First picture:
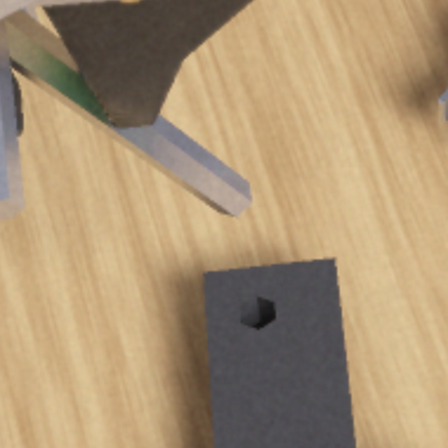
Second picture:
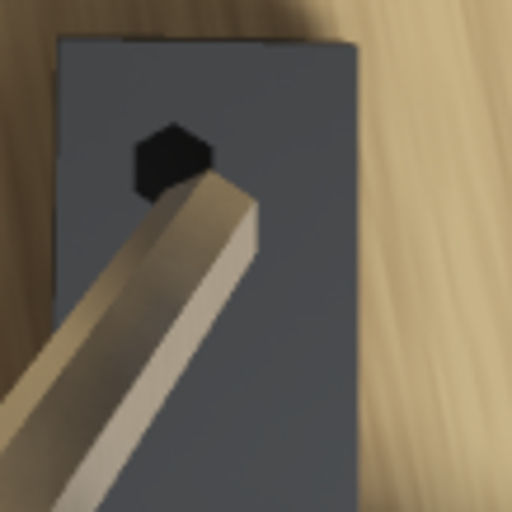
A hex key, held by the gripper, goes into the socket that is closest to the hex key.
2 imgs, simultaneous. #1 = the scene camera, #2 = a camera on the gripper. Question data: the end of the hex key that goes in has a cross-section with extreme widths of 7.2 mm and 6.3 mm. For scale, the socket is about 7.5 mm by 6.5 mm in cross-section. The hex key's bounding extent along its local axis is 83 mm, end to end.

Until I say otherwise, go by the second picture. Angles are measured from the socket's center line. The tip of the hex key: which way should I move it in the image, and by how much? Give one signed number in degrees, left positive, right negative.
19°

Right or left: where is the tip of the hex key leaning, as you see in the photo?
right

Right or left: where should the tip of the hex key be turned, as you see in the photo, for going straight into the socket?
left

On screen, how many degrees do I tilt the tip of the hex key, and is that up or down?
14°, down

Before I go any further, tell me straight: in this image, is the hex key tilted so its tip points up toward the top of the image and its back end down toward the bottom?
Yes
